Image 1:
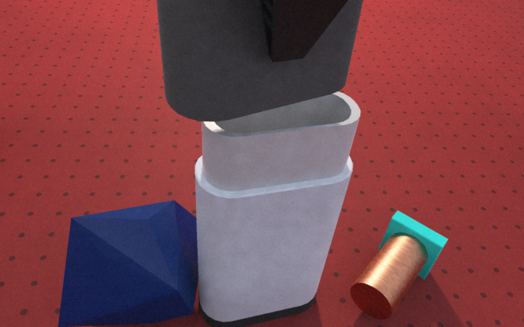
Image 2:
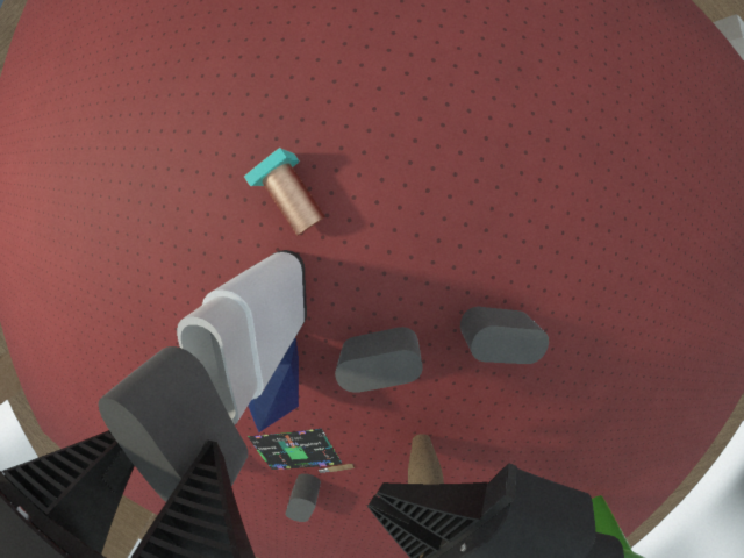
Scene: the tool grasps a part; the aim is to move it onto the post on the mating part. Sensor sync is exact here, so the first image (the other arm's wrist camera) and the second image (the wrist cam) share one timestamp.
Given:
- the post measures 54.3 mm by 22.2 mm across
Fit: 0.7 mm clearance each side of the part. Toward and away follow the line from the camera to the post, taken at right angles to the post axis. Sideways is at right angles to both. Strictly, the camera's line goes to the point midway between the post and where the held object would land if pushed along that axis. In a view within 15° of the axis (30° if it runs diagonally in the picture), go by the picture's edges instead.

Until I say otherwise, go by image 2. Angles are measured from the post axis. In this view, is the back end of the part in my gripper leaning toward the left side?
Yes
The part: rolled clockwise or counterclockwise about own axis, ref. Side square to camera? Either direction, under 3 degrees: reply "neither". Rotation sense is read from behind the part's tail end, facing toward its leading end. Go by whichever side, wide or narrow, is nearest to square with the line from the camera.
Clockwise
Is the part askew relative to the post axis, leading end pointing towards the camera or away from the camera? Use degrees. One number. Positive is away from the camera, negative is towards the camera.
-2
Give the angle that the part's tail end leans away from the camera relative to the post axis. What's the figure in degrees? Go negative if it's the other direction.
2
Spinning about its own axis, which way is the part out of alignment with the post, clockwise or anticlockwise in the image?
It's out anticlockwise.
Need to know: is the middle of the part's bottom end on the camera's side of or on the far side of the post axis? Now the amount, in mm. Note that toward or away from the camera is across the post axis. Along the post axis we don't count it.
5.9 mm to the far side
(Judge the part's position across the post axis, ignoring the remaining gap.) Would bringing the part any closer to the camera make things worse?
No
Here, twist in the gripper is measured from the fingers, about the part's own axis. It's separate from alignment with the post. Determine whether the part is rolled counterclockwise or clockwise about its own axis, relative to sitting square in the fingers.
Counterclockwise
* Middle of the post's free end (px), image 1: (283, 110)
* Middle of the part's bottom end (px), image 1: (260, 85)
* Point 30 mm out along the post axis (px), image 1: (294, 24)
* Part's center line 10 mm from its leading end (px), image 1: (262, 55)
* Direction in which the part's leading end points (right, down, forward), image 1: [-0.06, 0.77, 0.63]
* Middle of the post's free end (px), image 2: (207, 377)
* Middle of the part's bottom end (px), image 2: (202, 410)
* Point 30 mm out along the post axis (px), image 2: (169, 422)
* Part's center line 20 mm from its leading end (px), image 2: (176, 443)
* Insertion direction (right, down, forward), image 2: [0.05, -0.28, 0.96]
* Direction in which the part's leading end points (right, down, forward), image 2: [0.09, -0.28, 0.96]
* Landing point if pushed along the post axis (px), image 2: (214, 394)
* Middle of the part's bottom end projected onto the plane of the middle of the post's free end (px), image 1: (257, 115)
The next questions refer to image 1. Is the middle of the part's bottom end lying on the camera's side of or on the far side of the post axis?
Camera's side
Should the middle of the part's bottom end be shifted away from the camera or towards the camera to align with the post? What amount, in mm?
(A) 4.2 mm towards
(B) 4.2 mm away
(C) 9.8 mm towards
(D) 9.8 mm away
B
